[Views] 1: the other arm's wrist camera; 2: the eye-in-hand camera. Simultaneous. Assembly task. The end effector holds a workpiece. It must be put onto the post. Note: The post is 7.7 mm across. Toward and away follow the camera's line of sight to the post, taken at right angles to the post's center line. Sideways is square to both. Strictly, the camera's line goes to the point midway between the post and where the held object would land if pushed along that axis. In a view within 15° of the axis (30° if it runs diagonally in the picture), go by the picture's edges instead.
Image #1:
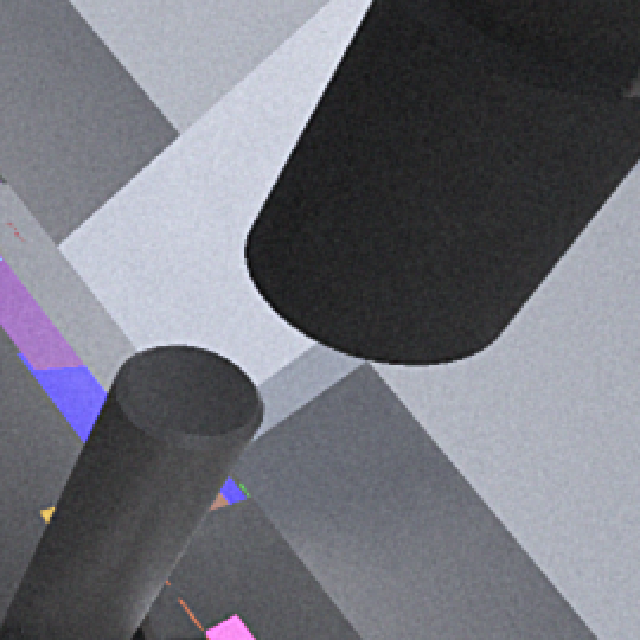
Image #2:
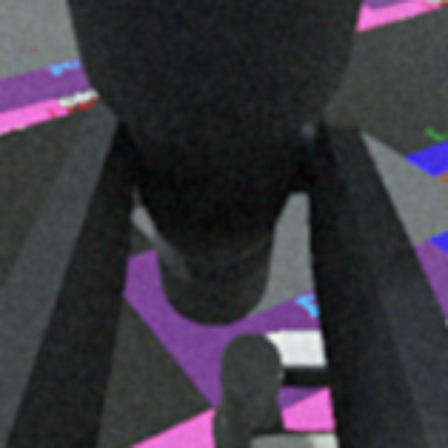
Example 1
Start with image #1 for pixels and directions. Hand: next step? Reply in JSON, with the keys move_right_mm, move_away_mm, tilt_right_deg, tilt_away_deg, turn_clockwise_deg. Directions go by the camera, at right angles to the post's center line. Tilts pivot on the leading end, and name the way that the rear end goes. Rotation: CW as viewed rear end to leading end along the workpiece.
{"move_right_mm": -5.0, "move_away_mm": -9.8, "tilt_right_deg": -1, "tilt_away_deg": 1, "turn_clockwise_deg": 0}
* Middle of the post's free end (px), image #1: (192, 389)
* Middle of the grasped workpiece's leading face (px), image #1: (373, 277)
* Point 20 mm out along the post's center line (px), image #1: (380, 36)
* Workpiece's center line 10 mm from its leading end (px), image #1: (480, 113)
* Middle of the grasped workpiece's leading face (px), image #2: (214, 273)
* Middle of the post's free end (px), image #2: (251, 363)
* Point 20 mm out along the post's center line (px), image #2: (253, 315)
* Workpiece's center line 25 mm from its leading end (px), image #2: (214, 191)
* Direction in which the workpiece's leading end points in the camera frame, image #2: [-0.03, 0.52, 0.85]
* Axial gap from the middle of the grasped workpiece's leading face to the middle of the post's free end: 3 mm
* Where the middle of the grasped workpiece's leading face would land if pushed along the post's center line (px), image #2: (214, 280)
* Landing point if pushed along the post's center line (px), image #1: (347, 319)
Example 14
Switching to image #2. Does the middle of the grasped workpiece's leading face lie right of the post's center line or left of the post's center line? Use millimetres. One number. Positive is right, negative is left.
-4
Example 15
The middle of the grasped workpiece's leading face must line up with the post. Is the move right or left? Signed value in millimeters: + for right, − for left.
4
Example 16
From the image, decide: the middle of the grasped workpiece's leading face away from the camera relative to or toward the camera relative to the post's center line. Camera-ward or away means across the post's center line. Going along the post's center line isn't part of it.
Away
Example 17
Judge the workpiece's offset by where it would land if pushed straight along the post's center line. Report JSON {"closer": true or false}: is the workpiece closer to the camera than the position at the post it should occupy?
{"closer": false}
